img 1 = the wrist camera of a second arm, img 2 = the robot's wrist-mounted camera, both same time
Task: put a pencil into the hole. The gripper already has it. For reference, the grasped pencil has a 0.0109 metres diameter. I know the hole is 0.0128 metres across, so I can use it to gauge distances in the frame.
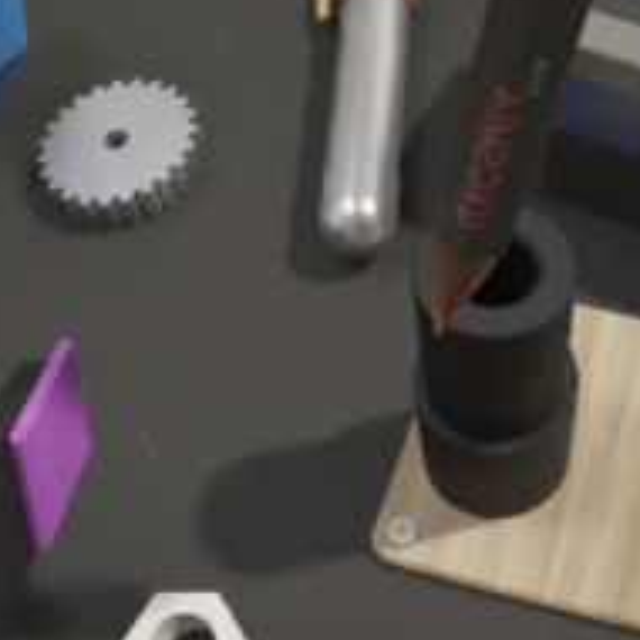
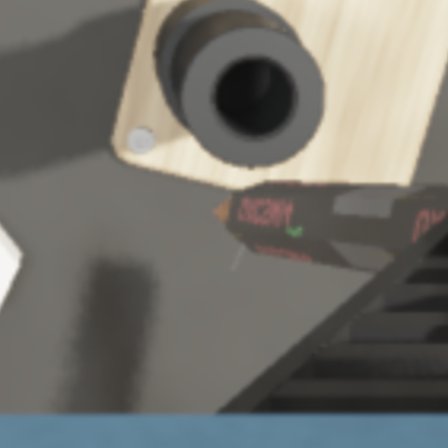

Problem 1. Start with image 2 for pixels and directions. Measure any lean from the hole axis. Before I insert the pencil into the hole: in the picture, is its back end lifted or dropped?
Lifted

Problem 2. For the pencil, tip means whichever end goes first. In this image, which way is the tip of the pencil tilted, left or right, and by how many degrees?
Left, 15 degrees

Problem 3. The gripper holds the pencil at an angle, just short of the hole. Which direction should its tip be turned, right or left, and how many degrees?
Right, 15 degrees

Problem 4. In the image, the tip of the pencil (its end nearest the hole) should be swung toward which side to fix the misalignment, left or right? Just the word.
right

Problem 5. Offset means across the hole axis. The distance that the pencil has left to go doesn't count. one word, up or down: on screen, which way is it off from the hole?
down

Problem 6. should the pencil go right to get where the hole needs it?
yes

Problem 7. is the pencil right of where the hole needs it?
no
